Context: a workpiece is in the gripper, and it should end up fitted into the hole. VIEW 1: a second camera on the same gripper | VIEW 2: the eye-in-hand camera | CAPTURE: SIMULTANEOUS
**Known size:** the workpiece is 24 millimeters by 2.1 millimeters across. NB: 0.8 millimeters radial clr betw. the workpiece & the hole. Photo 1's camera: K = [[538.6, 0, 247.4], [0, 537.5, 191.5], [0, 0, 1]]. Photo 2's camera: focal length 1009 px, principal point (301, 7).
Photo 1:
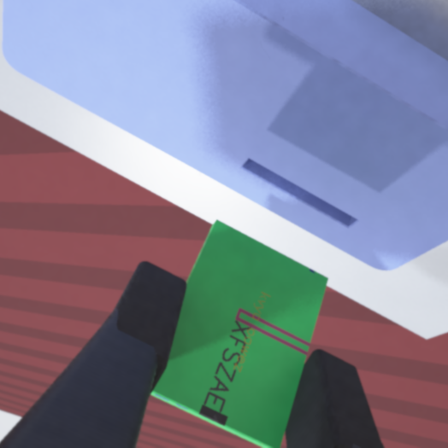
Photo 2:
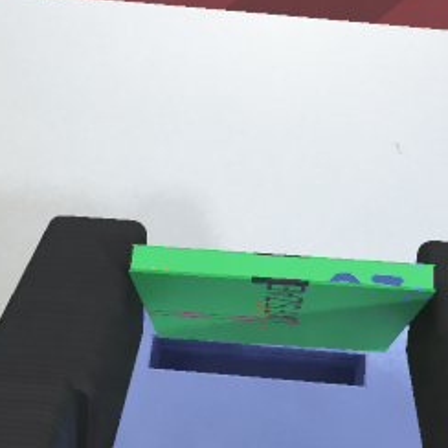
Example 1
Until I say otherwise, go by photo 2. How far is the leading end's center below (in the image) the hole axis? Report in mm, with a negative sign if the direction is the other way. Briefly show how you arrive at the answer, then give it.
Leading end at (272, 334), hole at (258, 361)
Gap along the axis ≈ 14.2 mm
Pushed straight in, it lands at (269, 354)
Its miss has a component of 6.4 px toward the top of the picture
Scale that way ≈ 8.83 px/mm
Offset = 6.4 / 8.83 = 0.7 mm
=> -0.7

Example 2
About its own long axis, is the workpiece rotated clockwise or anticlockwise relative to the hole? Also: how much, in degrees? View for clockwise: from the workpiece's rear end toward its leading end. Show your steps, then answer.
Across its leading end, its midline runs from (159, 327) to (384, 342)
Matched to the hole, that would run from (160, 325) to (384, 344)
So it's rolled about 1° anticlockwise
=> anticlockwise, 1°

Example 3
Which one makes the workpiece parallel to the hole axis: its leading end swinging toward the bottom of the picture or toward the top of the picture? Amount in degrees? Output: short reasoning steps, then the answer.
Leading end at (272, 334)
30 mm back along its center line: (282, 273)
If it were straight, that would be at (282, 273)
The difference has a component of 0.0 px toward the bottom of the picture
At about 12.64 px/mm, that's 0.0 / 12.64 = 0.0 mm
Its rear end leans asin(0.0 / 30) = 0° that way
=> 0°
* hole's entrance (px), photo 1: (299, 194)
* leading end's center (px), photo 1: (271, 250)
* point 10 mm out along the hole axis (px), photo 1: (285, 233)
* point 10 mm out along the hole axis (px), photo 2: (259, 348)
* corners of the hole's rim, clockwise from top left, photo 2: (152, 335), (366, 354), (364, 386), (148, 367)
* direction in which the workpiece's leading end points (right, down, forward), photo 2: [-0.05, 0.45, 0.89]
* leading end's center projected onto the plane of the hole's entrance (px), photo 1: (292, 192)

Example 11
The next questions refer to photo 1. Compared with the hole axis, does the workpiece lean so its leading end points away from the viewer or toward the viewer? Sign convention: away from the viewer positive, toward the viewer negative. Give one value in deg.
0

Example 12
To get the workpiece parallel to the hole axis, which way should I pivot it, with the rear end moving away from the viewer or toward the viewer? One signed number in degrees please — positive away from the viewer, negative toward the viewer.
0
